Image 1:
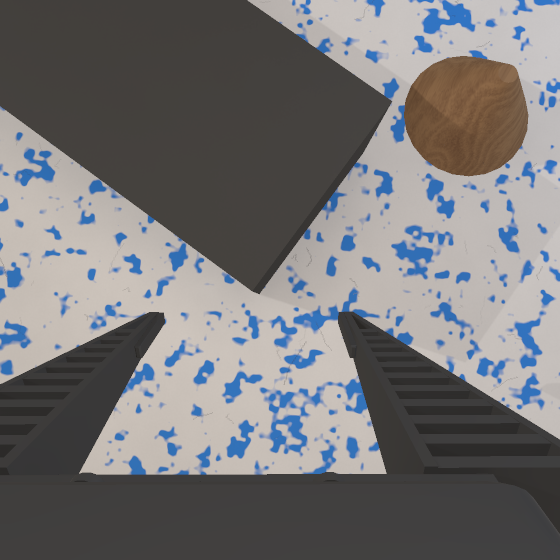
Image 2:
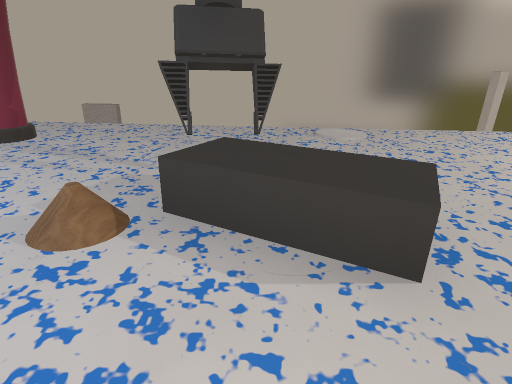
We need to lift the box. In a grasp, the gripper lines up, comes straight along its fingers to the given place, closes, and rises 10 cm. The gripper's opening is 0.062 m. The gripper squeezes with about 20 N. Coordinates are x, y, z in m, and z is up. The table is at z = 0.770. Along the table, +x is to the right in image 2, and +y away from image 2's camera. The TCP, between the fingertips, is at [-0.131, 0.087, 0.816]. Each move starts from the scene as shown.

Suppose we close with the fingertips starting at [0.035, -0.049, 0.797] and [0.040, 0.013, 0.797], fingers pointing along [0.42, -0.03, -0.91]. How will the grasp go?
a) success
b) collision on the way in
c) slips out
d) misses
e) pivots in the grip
c

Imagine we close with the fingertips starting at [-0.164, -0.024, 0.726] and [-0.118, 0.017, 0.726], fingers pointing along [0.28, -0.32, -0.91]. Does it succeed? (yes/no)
no
